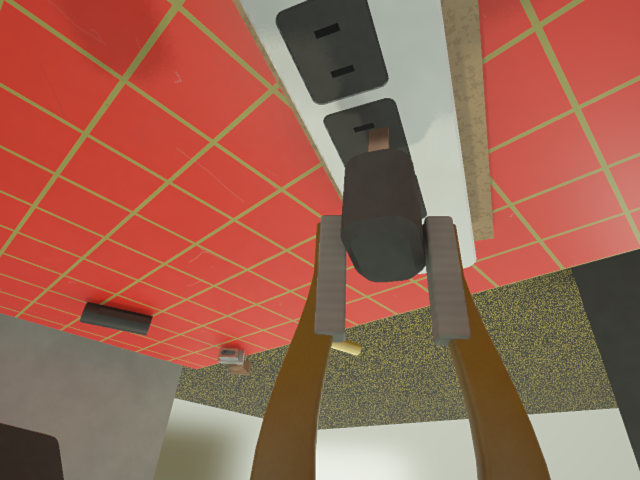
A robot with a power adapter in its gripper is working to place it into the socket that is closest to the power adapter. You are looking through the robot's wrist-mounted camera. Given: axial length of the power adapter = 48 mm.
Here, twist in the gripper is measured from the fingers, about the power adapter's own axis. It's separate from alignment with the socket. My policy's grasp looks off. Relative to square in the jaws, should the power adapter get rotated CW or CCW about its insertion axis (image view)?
CW
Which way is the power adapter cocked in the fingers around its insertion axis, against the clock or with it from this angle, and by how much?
Against the clock, 16°
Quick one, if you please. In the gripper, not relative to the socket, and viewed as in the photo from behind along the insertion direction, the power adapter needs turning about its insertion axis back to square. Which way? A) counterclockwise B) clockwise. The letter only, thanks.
B
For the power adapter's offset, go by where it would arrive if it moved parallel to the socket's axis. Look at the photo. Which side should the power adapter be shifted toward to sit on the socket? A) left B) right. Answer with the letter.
A
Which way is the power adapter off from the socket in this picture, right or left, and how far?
Right, 4.6 mm
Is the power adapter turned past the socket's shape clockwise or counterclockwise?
clockwise
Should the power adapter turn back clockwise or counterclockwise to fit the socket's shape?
counterclockwise
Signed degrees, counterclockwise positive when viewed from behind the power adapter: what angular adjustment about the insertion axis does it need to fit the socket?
+3
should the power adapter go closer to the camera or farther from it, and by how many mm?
farther from the camera, 1.0 mm
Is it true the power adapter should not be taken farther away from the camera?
No
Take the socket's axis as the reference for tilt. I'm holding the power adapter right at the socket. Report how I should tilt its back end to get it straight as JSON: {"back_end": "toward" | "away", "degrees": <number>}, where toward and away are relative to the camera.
{"back_end": "away", "degrees": 3}
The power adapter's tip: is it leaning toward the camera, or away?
away
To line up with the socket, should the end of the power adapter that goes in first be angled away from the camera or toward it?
toward
